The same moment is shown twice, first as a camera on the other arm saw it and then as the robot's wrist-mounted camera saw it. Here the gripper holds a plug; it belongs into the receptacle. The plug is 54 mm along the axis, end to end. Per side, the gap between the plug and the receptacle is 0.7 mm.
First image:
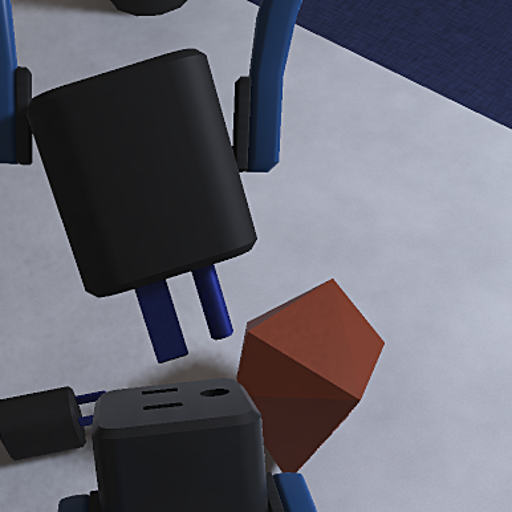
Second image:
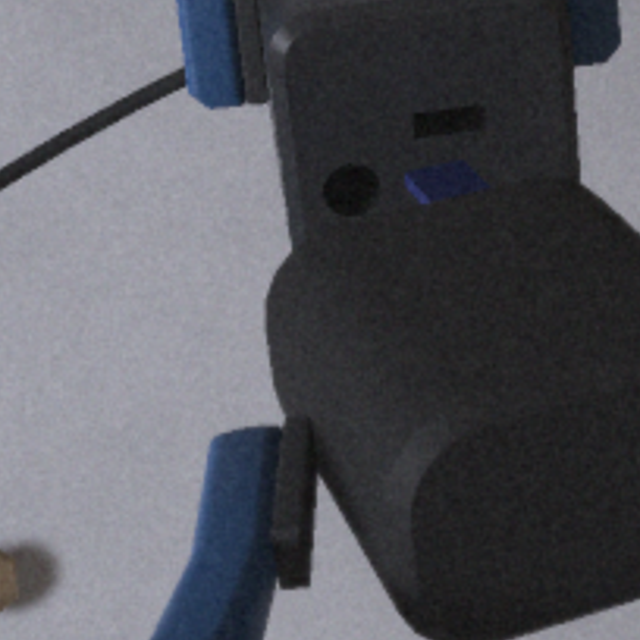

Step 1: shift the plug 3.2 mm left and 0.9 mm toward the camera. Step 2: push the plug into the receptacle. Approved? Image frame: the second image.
Not yet. That move goes the wrong way. Swing the plug's back end 11° left, pivoting on its tip. Move the plug 3.2 mm right and 0.9 mm toward the camera. Then slide it straight in.
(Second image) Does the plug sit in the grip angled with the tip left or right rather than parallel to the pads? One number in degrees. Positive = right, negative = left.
-19
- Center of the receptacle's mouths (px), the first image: [186, 395]
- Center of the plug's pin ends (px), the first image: [195, 345]
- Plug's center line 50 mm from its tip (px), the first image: [120, 98]
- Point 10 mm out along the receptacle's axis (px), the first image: [181, 347]
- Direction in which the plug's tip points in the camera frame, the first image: [0.29, 0.93, 0.23]
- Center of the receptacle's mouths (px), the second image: [407, 182]
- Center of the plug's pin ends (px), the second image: [391, 238]
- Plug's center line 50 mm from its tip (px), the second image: [585, 478]
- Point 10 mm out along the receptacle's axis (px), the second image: [419, 222]
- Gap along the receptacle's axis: 9.9 mm
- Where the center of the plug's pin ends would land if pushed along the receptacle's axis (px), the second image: [380, 198]
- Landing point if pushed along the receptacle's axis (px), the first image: [200, 392]
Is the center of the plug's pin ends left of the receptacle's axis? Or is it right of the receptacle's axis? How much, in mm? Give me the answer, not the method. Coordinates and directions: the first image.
Right, 2.9 mm
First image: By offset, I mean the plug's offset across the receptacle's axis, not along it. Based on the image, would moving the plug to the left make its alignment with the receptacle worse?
No
